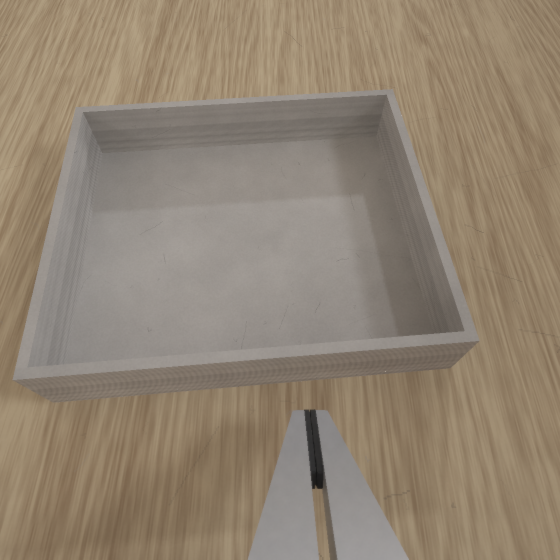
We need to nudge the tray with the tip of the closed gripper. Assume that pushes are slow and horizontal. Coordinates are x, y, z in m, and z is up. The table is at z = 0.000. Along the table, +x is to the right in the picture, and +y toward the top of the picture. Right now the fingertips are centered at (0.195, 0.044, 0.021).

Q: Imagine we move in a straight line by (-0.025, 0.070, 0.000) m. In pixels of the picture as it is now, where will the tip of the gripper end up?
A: (243, 243)

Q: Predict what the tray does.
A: It slides along with almost no turn.
